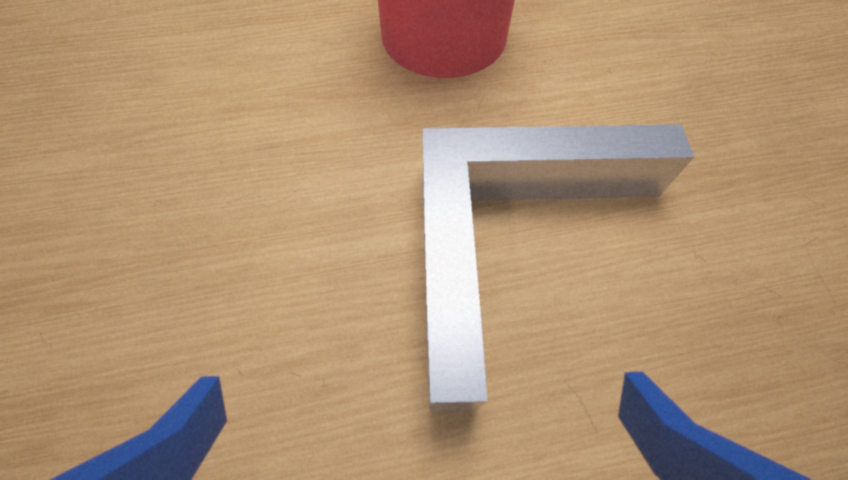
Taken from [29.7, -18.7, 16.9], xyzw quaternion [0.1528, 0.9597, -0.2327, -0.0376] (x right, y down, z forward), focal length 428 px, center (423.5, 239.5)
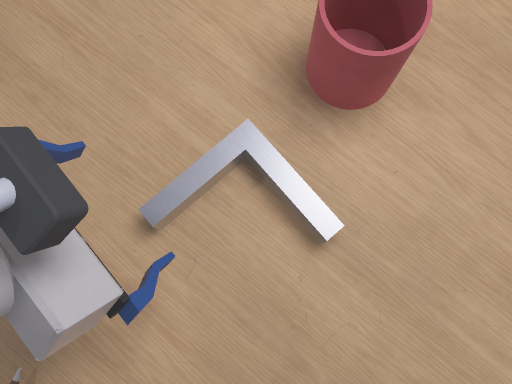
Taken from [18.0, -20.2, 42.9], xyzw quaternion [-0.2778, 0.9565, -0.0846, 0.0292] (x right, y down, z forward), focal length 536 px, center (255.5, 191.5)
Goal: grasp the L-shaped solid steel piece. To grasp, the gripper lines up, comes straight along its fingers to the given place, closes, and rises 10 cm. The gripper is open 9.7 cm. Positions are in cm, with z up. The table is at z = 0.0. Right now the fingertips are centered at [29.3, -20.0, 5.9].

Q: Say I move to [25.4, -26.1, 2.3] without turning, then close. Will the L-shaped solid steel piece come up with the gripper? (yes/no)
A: yes
